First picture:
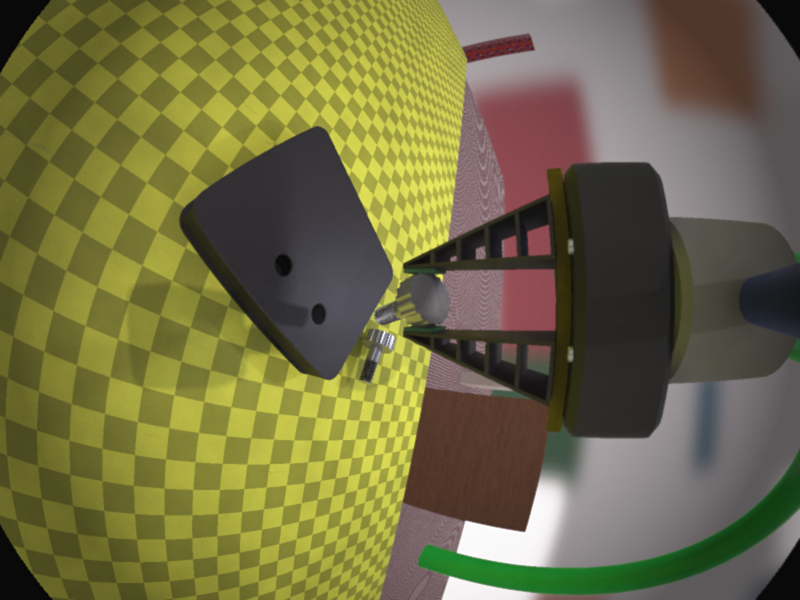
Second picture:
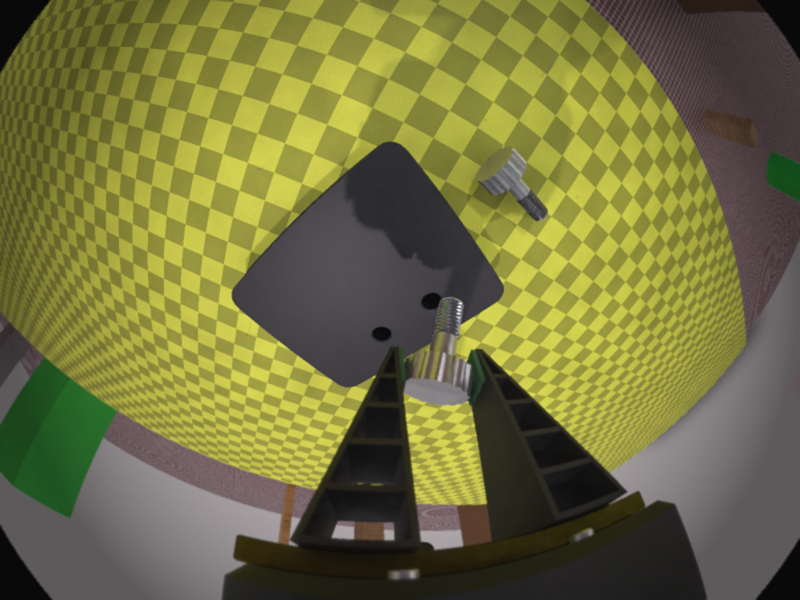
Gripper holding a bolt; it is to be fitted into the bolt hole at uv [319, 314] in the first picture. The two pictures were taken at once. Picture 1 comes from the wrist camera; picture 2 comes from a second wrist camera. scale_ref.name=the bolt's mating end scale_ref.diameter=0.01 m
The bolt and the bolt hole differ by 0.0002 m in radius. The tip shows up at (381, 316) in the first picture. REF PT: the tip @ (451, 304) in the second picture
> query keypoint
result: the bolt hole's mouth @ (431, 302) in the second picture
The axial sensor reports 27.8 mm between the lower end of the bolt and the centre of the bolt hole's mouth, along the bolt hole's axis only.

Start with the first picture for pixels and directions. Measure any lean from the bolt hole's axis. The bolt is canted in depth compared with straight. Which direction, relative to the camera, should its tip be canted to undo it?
Toward the camera

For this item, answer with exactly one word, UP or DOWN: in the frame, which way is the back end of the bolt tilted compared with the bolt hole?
UP

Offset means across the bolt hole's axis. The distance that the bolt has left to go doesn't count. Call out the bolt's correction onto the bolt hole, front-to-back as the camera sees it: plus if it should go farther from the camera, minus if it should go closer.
-18 mm

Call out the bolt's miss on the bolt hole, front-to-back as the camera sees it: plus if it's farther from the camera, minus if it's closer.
+18 mm
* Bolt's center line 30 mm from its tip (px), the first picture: (419, 301)
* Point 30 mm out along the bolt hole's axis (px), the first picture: (363, 316)
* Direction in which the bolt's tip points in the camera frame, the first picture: [-0.62, 0.26, 0.74]
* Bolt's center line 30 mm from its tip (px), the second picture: (438, 372)
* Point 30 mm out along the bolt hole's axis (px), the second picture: (441, 341)
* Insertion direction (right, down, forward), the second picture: [-0.06, -0.56, 0.83]
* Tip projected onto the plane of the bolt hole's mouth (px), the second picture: (440, 271)
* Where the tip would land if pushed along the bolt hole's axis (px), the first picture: (342, 314)

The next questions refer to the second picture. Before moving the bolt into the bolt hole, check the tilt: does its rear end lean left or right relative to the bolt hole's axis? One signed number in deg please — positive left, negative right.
22

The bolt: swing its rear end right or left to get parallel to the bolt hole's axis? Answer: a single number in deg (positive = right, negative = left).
22
